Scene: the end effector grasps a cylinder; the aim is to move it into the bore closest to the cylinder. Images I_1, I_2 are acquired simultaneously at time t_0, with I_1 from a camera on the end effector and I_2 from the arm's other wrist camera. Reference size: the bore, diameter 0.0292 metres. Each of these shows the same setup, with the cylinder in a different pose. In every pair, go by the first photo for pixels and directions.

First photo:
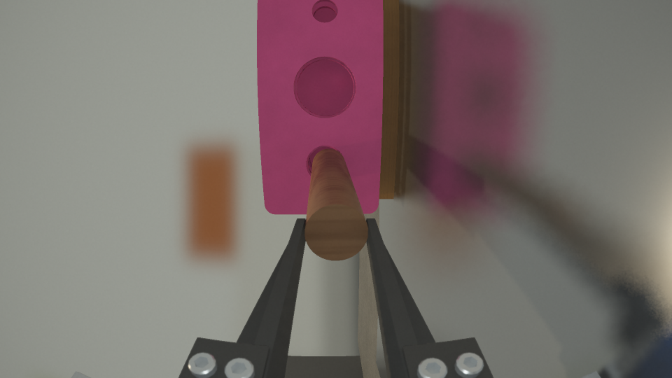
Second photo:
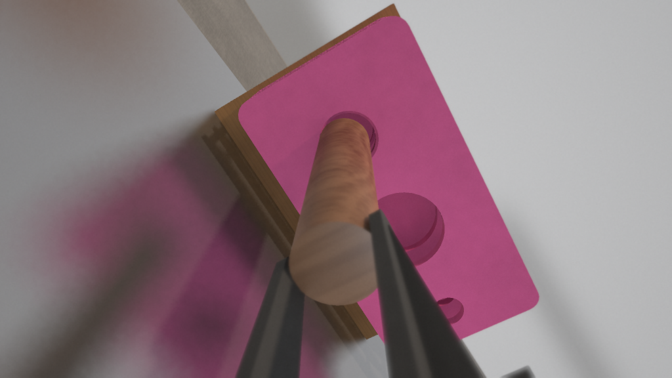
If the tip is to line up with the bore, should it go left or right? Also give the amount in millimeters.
left, 3 mm
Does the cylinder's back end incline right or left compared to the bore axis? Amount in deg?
right, 2°
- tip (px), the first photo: (328, 164)
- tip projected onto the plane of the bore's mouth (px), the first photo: (328, 164)

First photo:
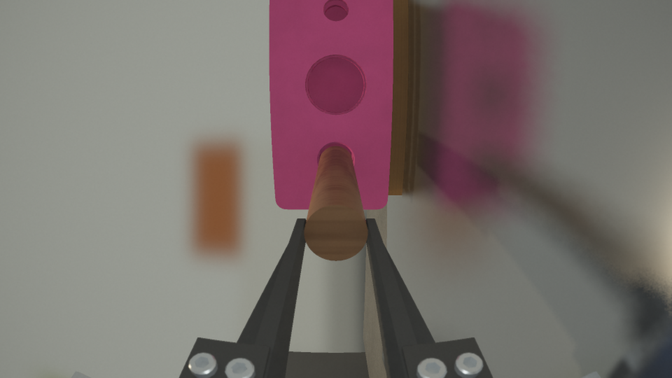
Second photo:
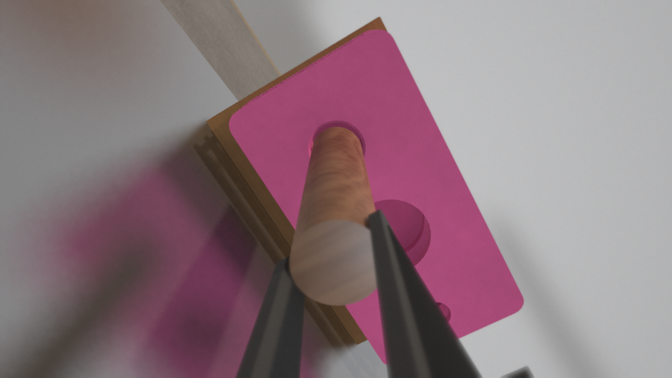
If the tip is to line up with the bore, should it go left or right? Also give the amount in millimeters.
0 mm
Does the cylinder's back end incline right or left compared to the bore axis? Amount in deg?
0°
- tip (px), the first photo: (336, 162)
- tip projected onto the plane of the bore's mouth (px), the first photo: (336, 160)
